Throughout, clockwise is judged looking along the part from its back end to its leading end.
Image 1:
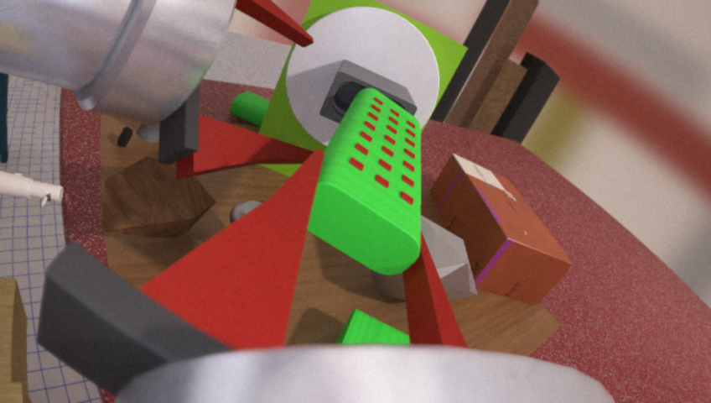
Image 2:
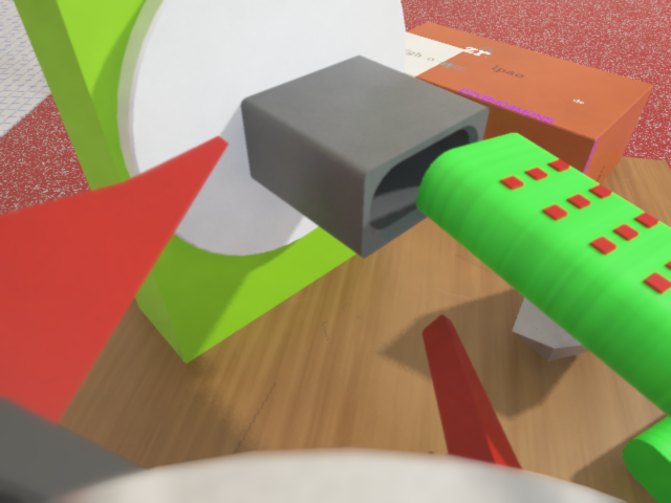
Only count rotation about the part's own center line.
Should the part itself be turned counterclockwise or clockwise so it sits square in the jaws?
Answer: Clockwise
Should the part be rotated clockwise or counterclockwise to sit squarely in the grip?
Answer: Clockwise
